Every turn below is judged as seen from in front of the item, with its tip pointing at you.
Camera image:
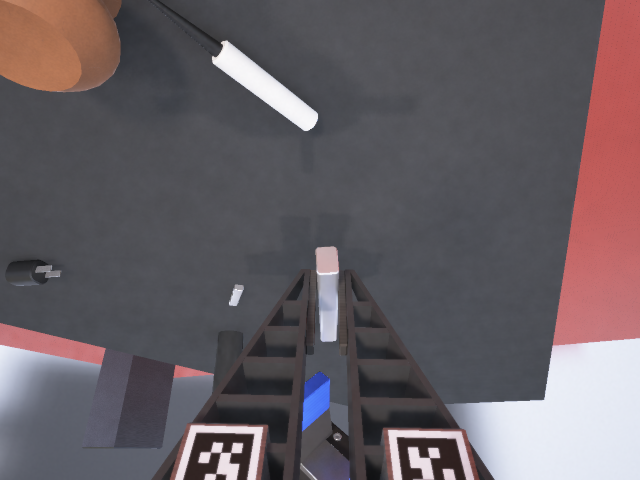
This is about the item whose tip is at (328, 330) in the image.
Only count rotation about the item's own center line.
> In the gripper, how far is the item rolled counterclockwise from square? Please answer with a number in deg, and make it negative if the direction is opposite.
-4

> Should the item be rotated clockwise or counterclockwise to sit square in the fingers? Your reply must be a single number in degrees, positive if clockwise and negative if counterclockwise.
-4
